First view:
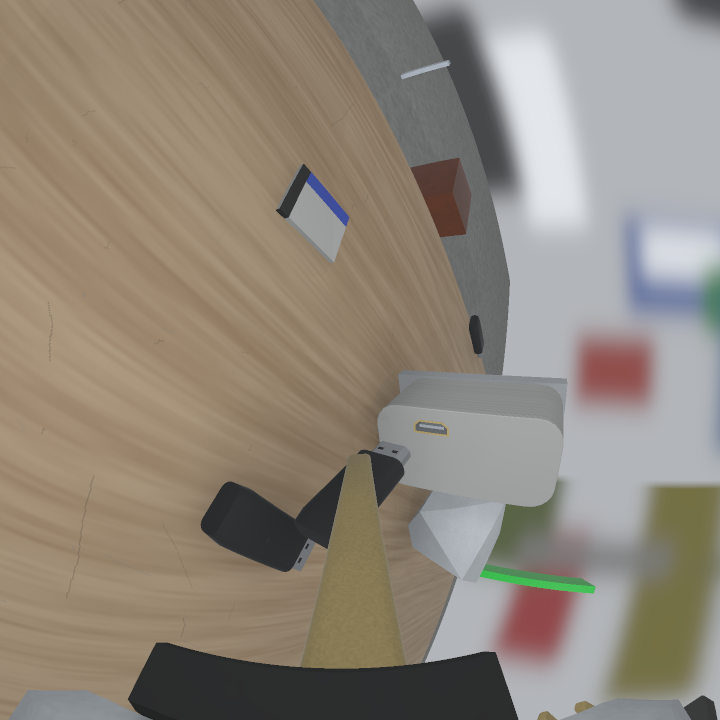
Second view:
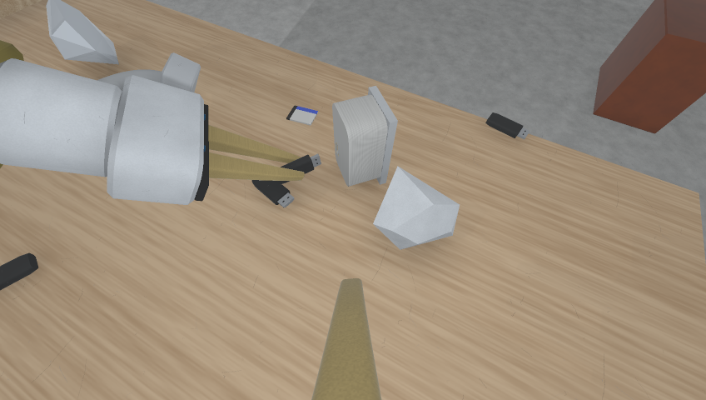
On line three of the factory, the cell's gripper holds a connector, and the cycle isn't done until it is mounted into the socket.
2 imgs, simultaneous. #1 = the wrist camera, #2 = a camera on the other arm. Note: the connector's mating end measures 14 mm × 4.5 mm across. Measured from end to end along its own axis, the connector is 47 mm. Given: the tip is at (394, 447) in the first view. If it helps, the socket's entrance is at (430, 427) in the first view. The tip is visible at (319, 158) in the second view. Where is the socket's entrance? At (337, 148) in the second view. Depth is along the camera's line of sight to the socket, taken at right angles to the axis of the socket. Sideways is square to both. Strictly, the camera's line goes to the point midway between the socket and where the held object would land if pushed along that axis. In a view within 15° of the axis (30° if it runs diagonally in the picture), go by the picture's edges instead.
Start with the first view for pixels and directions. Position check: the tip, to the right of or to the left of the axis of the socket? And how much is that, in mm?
left, 6 mm
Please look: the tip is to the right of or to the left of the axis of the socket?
left
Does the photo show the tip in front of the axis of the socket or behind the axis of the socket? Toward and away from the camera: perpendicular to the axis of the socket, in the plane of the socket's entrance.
behind
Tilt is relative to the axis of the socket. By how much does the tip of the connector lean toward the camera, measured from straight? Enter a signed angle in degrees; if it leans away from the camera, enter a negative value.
9°
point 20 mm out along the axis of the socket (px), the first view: (411, 452)
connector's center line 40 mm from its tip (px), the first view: (328, 521)
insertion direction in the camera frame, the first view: [0.53, -0.30, 0.79]
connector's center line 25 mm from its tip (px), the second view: (296, 168)
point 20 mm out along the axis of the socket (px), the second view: (317, 153)
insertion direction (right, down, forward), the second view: [0.94, -0.29, 0.19]
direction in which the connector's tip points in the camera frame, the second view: [0.88, -0.44, 0.18]
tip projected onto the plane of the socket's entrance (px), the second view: (337, 153)
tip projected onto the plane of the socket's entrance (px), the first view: (414, 425)
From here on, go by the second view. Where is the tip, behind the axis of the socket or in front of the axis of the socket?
behind
